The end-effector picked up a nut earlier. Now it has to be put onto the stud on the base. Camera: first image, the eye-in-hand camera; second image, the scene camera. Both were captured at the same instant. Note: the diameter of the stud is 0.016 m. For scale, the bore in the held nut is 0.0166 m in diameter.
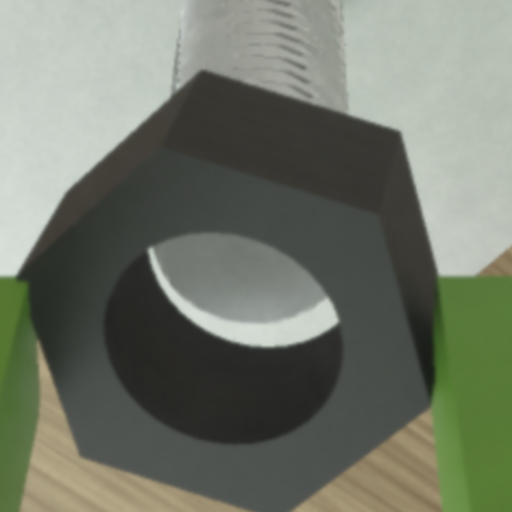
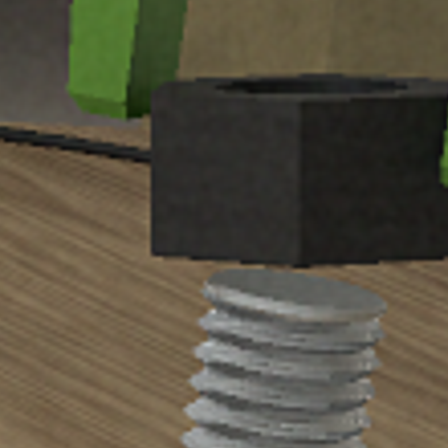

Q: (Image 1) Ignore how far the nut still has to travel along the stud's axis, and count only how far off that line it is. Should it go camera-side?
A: No.
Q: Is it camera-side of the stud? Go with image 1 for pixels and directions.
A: Yes.
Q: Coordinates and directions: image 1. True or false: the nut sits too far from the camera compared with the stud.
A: False
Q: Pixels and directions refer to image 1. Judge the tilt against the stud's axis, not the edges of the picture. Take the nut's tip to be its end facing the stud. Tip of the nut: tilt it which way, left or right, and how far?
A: 9° to the left
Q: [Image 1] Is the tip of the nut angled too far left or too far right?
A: Too far right
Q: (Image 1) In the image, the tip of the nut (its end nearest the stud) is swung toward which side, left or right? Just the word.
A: right
